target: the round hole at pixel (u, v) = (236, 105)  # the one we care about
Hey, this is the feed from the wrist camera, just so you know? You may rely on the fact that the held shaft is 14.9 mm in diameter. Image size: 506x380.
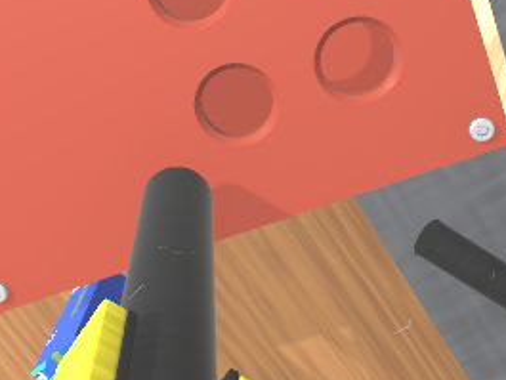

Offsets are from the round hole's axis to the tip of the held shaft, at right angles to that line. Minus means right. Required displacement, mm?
-7 mm
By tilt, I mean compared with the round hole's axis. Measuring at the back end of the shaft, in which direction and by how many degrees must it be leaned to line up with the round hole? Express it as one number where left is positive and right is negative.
+5°
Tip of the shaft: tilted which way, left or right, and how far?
5° to the left
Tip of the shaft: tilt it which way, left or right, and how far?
5° to the right
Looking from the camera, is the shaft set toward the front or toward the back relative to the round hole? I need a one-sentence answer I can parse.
It is set toward the back.
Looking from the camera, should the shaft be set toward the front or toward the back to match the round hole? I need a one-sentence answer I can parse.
It should be set toward the front.
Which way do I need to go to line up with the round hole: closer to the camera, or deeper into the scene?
Closer to the camera.
